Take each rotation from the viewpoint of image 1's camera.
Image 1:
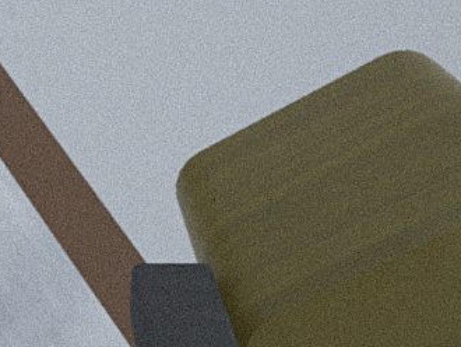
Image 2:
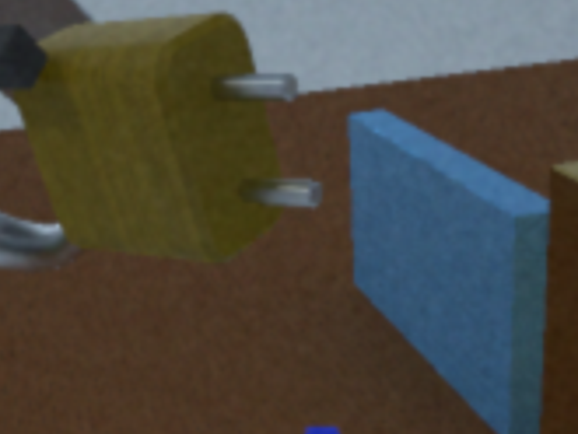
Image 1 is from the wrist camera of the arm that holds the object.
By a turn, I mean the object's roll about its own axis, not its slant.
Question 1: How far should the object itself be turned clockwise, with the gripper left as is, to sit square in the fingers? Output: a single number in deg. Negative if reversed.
31
